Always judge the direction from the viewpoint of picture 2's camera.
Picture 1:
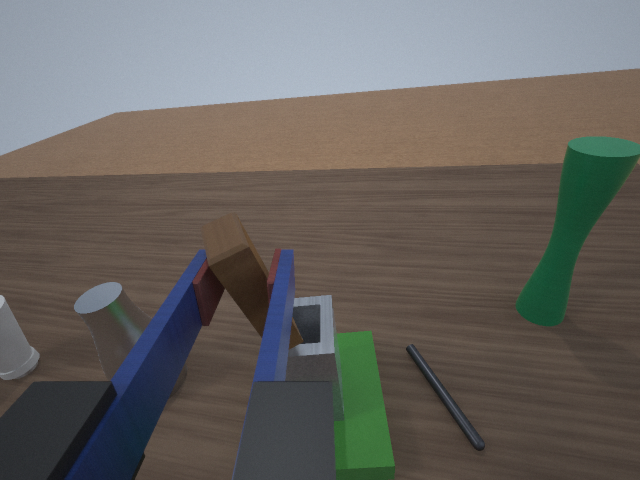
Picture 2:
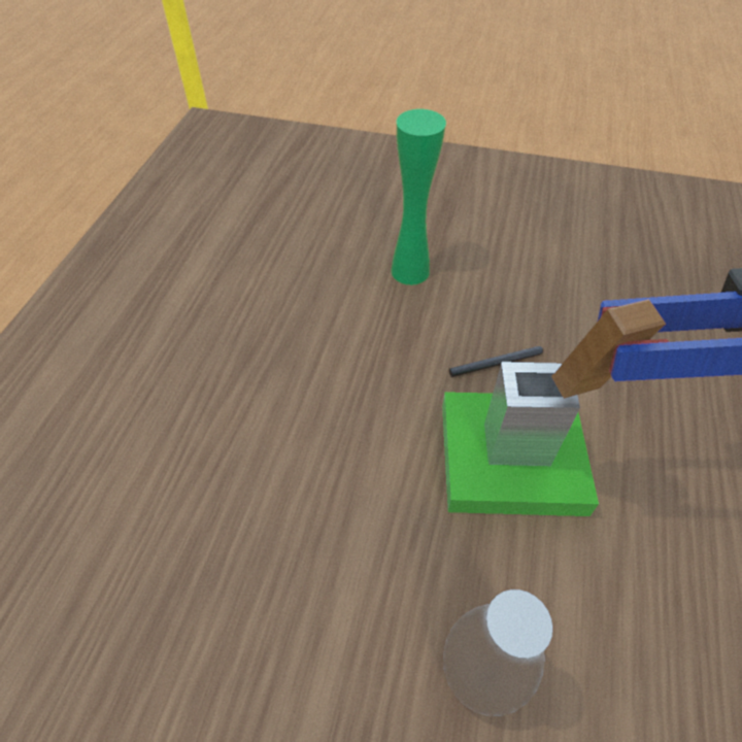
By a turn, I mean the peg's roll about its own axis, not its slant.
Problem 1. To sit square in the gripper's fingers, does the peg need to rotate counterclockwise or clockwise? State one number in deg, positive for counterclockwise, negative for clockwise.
-24

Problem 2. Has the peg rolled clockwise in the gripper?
no

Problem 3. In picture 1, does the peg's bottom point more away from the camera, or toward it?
away
